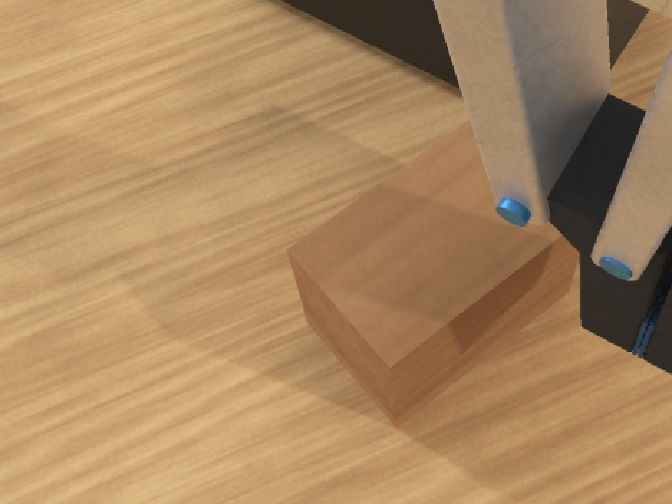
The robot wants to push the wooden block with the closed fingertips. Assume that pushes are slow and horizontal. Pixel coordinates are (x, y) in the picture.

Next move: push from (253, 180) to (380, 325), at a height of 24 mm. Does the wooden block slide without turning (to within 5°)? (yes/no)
no
